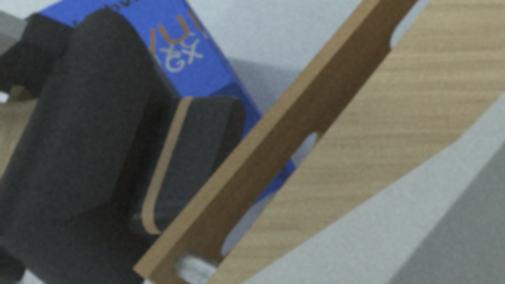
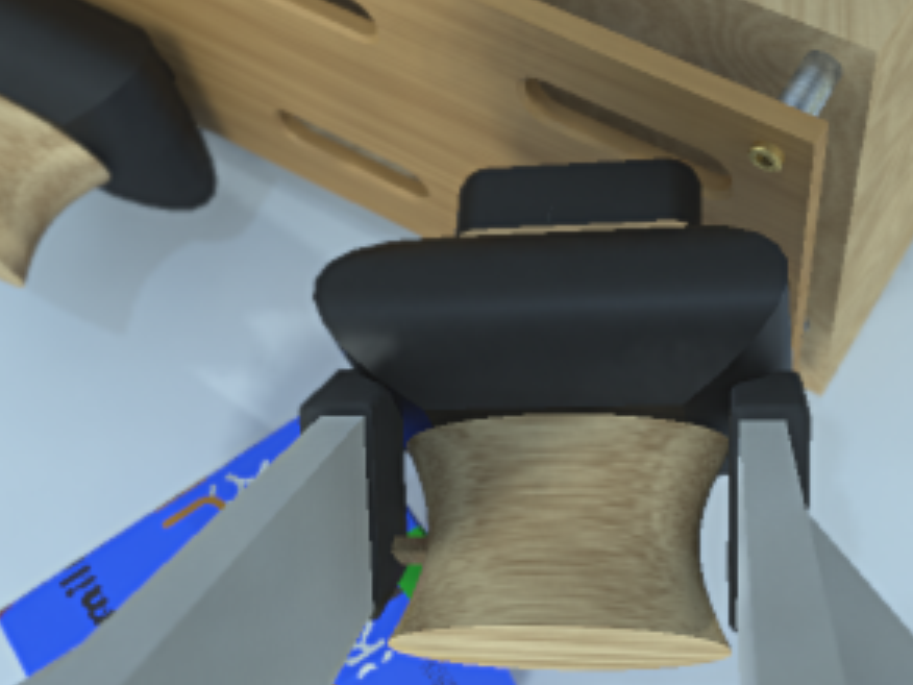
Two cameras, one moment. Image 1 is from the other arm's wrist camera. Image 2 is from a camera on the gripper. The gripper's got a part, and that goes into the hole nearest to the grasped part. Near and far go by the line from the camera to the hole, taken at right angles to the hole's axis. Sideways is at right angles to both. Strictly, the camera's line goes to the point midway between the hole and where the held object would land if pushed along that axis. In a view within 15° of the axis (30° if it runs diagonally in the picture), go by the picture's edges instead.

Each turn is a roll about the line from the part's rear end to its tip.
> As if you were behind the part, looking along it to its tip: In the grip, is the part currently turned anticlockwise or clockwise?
anticlockwise
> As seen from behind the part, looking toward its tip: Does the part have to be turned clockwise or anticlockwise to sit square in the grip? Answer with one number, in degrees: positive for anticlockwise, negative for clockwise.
-4
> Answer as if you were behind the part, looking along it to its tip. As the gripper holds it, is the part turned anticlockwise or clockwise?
anticlockwise
